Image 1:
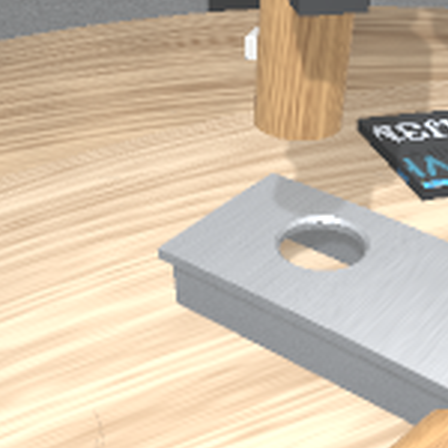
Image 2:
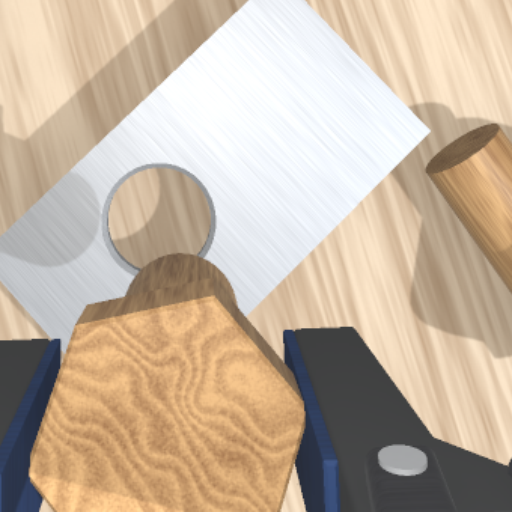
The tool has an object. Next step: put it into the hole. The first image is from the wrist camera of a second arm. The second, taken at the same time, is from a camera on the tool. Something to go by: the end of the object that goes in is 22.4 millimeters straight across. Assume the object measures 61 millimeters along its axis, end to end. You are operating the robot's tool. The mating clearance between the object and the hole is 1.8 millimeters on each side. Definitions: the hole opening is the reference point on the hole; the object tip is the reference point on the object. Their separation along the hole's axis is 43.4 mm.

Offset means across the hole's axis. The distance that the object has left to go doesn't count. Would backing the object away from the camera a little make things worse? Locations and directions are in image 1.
No

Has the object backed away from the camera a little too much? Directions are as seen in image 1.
No

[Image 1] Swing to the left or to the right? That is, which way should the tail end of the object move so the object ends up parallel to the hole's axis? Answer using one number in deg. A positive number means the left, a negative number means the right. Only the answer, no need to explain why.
2

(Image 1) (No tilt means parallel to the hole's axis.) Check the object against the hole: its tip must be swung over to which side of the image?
Right

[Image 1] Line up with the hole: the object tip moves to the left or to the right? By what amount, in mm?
8.0 mm right

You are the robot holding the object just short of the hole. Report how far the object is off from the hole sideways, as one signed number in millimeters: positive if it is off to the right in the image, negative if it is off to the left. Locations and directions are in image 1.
-8.0 mm

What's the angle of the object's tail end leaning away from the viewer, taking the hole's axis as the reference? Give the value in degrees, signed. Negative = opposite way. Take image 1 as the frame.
1
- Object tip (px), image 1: (297, 122)
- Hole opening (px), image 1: (322, 241)
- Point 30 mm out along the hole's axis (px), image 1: (327, 153)
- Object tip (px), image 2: (180, 313)
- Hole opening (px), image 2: (158, 221)
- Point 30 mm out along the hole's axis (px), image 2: (152, 247)
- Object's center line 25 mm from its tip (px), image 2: (176, 352)
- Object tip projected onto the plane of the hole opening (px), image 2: (183, 261)
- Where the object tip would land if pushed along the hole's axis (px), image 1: (294, 256)

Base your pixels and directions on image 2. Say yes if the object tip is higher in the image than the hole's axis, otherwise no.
No
